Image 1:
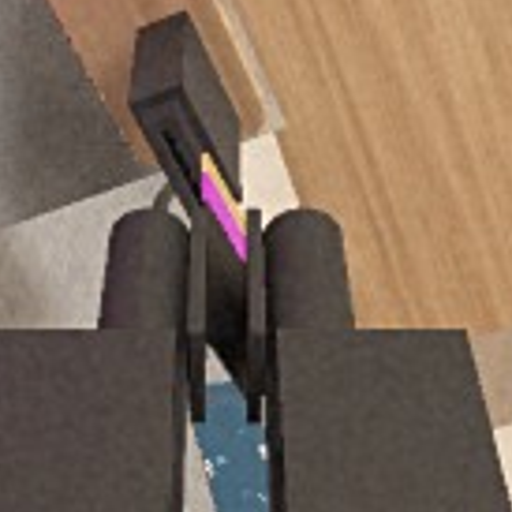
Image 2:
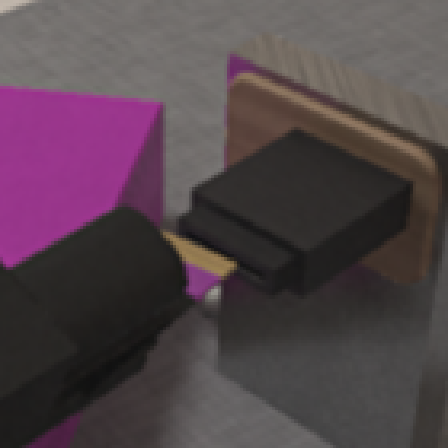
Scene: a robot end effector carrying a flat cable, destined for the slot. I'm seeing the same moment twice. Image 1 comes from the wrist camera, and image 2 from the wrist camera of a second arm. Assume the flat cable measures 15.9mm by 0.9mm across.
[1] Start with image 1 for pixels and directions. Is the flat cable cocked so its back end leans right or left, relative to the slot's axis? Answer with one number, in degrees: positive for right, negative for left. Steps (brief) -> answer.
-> Tip at [224, 190]
30 mm back along its center line: [228, 340]
If it were straight, that would be at [225, 320]
The difference has a component of 4.3 px right
At about 7.51 px/mm, that's 4.3 / 7.51 = 0.6 mm
Its back end leans asin(0.6 / 30) = 1° that way, so its tip points left
=> 1
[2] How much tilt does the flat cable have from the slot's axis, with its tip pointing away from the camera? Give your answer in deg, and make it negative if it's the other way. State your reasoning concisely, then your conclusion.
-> Tip at [224, 190]
30 mm back along its center line: [228, 340]
If it were straight, that would be at [225, 320]
The difference has a component of 21.8 px away from the camera
At about 5.6 px/mm, that's 21.8 / 5.6 = 3.9 mm
Its back end leans asin(3.9 / 30) = 7° that way, so its tip points towards the camera
=> -7
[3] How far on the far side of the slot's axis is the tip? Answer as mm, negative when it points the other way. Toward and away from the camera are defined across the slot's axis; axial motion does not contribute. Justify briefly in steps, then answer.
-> Image 1: tip at [224, 190], slot at [185, 172]
Image 2: tip at [194, 247], slot at [224, 256]
Let g be the gap along the axis, d the offset away from image 1's camera, and s the offset to the right in image 1
s ≈ 6.2 mm
In image 1 it looks 2.4 mm out along the axis: 0.55 g + 0.83 d - 0.03 s = 2.4
In image 2 it looks 3.0 mm out along the axis: 0.8 g - 0.16 d - 0.57 s = 3.0
Solving: g = 7.8 mm, d = -2.0 mm
=> -2.0
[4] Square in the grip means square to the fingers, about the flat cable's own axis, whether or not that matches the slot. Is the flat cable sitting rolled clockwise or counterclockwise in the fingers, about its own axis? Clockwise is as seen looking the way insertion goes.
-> counterclockwise
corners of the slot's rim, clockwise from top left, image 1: [159, 133], [168, 130], [210, 209], [202, 212]
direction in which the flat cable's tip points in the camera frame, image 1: [-0.01, -0.73, 0.68]
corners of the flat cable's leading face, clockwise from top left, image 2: [153, 226], [236, 263], [236, 268], [153, 231]
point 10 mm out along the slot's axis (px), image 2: [180, 283]
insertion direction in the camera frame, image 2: [0.78, -0.45, 0.44]
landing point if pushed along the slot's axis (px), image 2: [228, 225]
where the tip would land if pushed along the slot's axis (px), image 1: [224, 162]
